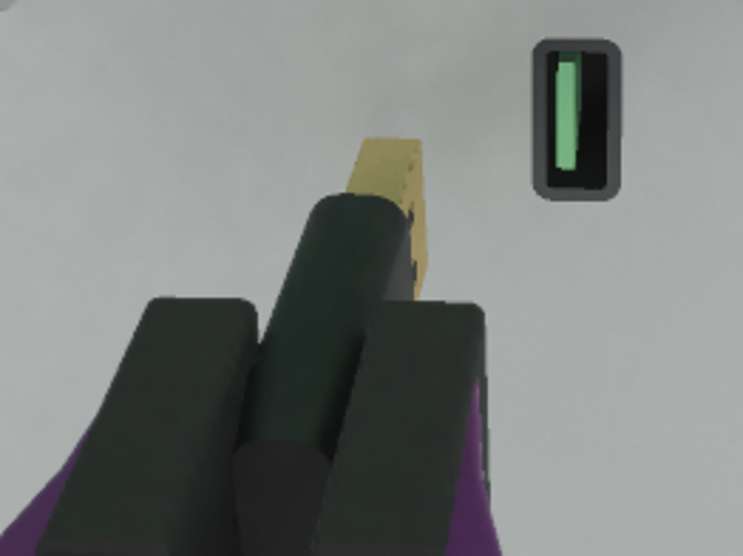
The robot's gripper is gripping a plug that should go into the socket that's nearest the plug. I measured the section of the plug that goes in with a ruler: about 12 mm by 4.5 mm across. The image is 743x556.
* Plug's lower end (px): (396,201)
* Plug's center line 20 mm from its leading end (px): (343,368)
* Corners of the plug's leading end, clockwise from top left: (363,134), (421,137), (428,265), (372,262)
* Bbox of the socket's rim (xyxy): [545, 50, 608, 189]
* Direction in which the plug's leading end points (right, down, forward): [0.07, -0.44, 0.90]
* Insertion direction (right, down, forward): [0.02, -0.36, 0.93]
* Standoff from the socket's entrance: 7.8 mm
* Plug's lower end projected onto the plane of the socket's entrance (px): (409,152)
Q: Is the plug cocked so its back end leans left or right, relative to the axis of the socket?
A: Left
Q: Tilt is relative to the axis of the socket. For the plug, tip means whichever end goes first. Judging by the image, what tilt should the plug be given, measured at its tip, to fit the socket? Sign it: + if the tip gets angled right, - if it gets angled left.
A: -1.9°
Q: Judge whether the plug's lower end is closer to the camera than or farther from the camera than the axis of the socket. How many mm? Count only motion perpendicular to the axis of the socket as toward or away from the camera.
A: 5.6 mm farther
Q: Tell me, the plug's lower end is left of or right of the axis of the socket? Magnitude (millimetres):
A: 12.8 mm left
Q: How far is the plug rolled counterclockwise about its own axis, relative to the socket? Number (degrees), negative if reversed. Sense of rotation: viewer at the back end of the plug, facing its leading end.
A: 0.6
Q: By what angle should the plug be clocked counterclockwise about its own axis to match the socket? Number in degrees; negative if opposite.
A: -0.6
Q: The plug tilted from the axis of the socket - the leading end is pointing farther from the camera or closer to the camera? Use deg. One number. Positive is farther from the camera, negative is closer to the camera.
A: -5.2
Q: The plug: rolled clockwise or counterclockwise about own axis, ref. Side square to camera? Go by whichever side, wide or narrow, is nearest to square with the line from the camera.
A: Counterclockwise
